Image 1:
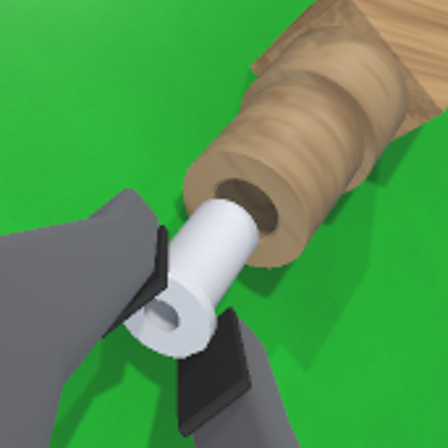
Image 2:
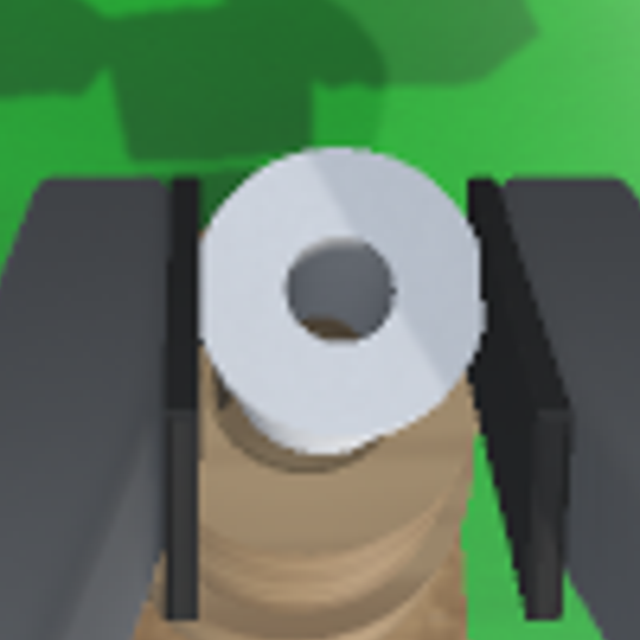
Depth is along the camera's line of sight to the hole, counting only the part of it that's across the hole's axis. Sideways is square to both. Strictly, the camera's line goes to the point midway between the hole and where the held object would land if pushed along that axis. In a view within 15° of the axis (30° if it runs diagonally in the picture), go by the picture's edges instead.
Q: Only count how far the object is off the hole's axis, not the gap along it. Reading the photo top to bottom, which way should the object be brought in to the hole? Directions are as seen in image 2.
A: Toward the top
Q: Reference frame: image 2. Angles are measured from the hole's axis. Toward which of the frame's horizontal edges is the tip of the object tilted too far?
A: Toward the top edge
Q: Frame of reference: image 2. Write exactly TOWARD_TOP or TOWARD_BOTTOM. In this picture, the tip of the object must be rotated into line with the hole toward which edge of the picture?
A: TOWARD_BOTTOM
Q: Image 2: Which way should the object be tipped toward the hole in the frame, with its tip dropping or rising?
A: dropping
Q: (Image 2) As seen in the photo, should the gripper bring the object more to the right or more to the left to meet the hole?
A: It should bring it more to the left.
